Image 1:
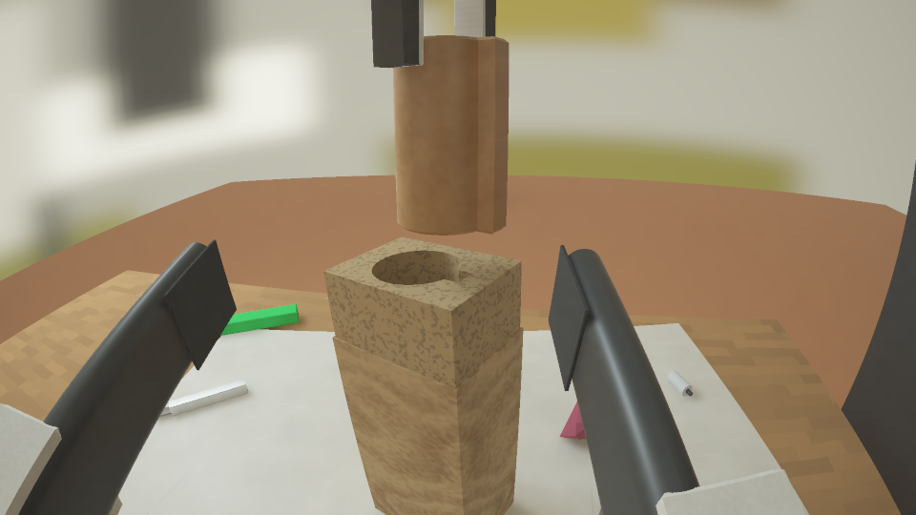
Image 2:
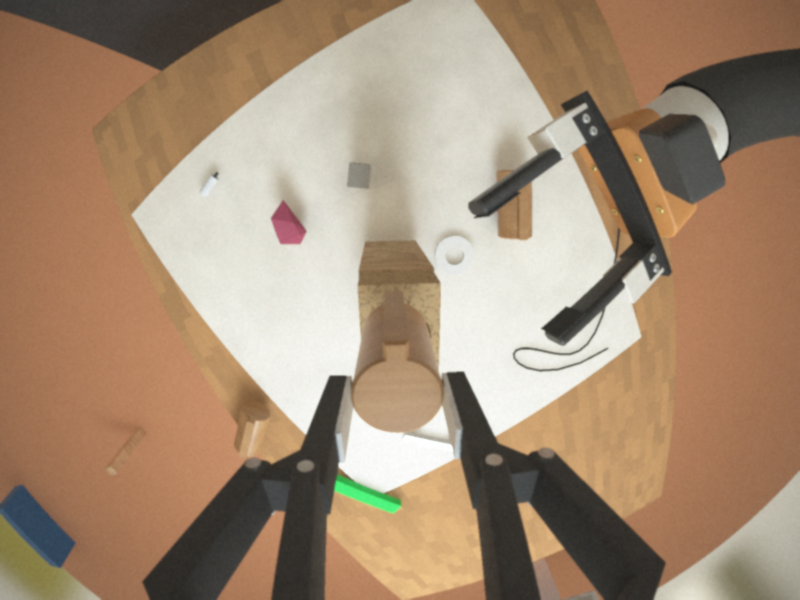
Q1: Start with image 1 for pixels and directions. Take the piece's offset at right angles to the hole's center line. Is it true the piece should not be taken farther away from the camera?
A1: No

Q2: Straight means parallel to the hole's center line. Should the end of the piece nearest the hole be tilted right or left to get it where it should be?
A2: right

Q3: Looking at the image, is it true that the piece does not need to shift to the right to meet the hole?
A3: Yes

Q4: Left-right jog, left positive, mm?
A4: 12.3 mm
